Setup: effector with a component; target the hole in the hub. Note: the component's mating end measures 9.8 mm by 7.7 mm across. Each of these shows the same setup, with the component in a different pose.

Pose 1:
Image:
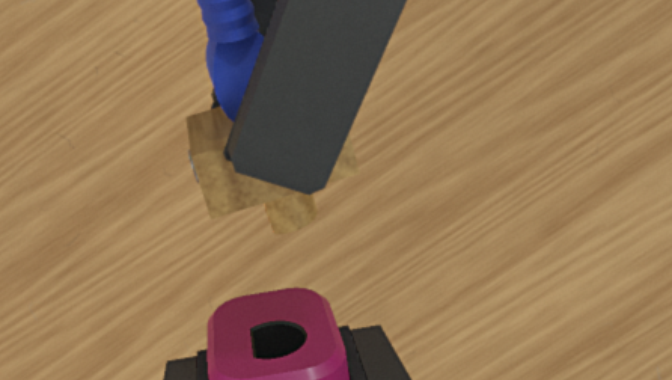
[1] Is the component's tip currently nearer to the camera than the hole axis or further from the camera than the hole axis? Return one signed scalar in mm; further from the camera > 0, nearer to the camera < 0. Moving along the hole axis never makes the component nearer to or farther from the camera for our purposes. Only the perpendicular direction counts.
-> -0.9
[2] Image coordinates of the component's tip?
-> x=287, y=220
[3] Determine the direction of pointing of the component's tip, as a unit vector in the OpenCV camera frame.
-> [0.28, 0.94, 0.22]
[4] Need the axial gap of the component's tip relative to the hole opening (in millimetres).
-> 20.5 mm

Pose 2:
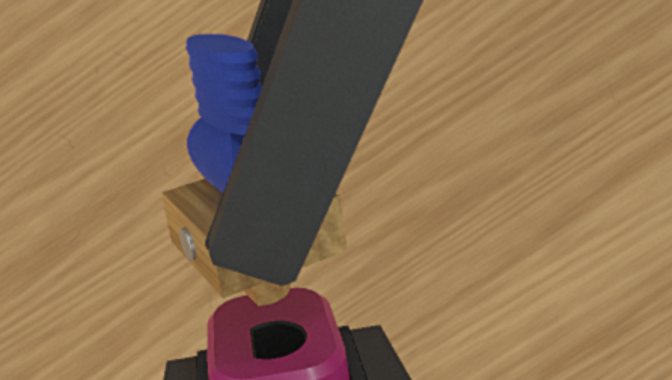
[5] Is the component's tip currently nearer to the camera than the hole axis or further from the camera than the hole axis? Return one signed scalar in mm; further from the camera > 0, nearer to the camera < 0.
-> 6.0
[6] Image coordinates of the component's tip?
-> x=262, y=290
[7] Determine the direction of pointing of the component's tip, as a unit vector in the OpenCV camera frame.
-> [0.17, 0.95, 0.27]
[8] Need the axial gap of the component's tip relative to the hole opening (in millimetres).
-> 5.7 mm

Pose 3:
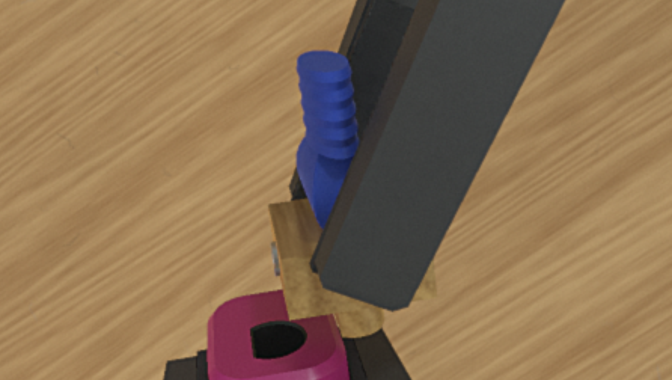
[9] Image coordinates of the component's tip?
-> x=354, y=322
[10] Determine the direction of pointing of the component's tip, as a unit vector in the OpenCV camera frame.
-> [0.15, 0.97, 0.20]
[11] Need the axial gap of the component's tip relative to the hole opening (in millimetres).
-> 1.0 mm

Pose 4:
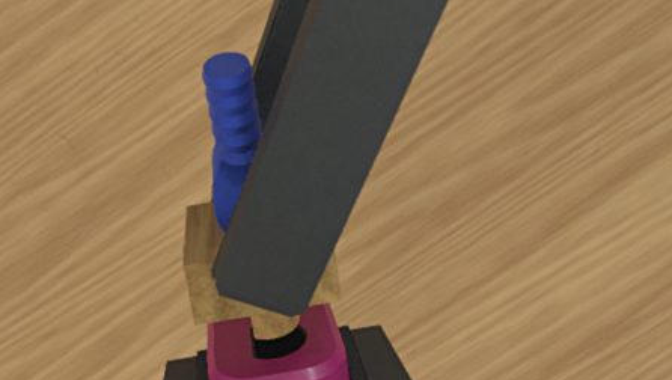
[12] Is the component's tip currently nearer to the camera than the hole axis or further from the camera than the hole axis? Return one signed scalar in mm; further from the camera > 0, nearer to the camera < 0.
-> 0.0
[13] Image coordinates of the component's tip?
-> x=270, y=323
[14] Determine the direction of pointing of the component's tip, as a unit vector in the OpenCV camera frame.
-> [0.17, 0.96, 0.22]
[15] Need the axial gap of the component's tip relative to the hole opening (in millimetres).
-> 2.9 mm

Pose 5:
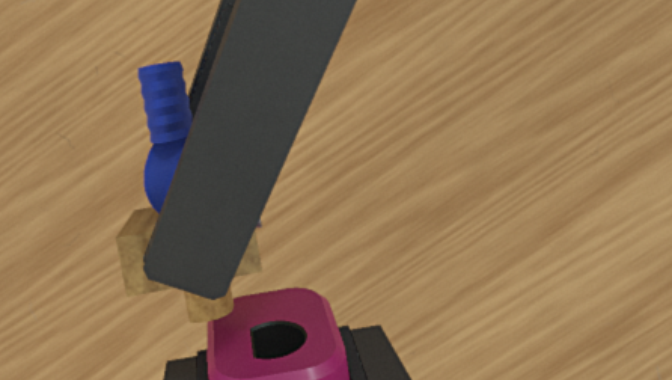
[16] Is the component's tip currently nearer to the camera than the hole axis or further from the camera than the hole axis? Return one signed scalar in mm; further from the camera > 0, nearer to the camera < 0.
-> 8.0
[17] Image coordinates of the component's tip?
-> x=206, y=312
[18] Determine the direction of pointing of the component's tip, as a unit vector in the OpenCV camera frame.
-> [0.18, 0.98, 0.03]
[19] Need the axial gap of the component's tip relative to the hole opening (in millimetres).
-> 2.6 mm
